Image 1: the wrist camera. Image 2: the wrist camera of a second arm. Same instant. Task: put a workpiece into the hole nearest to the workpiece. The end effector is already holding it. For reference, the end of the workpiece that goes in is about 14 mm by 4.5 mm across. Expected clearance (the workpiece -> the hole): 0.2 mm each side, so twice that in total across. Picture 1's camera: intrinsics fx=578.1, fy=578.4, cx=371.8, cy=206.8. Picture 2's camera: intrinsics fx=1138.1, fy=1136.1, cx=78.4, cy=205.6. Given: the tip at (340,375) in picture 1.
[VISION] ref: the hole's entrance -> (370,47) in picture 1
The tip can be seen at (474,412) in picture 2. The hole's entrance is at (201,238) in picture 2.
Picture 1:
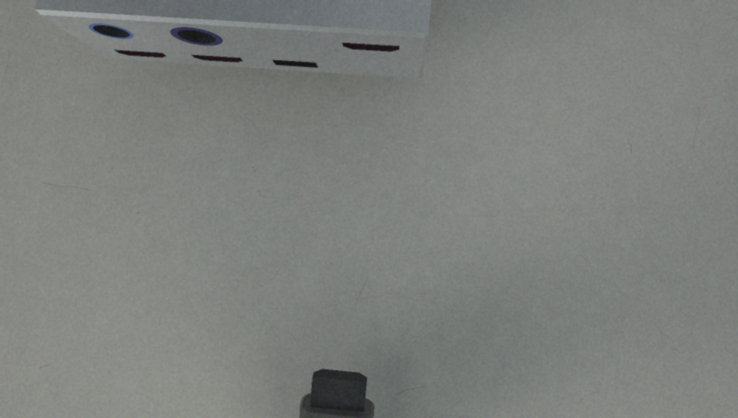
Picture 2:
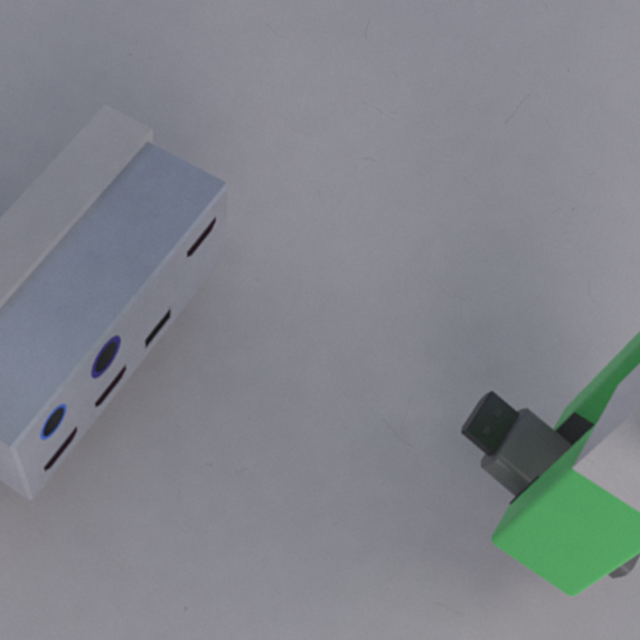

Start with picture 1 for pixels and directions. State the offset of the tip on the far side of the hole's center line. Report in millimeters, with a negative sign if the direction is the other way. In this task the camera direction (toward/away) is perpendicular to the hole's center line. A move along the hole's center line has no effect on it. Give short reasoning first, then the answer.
Picture 1: tip at (340,375), hole at (370,47)
Picture 2: tip at (474,412), hole at (201,238)
Let g be the gap along the axis, d the offset away from picture 1's camera, and s the offset to the right in picture 1
s ≈ -1.2 mm
In picture 1 it looks 81.7 mm out along the axis: 0.95 g + 0.32 d = 81.7
In picture 2 it looks 5.4 mm across the axis (down is positive): 0.55 d - 0.83 s = 5.4
Solving: g = 83.3 mm, d = 8.0 mm
Answer: 8.0
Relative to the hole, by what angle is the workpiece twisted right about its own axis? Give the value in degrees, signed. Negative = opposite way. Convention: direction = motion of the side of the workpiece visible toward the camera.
3
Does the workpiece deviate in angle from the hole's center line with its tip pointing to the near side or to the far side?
Near side
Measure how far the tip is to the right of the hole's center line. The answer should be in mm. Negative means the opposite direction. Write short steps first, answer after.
Tip at (340,375), hole at (370,47)
Gap along the axis ≈ 83.6 mm
Pushed straight in, it lands at (365,57)
Its miss has a component of 4.5 px left
Scale that way ≈ 3.85 px/mm
Offset = 4.5 / 3.85 = 1.2 mm
Answer: -1.2
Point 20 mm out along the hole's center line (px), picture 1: (364,125)
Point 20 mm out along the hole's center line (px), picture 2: (263,272)
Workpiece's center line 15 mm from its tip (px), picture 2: (521,452)
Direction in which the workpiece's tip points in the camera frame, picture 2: [-0.75, -0.65, 0.11]
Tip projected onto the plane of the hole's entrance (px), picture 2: (198,258)
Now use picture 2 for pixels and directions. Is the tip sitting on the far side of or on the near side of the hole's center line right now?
Far side
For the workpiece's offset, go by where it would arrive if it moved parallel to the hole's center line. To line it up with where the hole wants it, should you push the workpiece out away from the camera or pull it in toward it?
Pull in
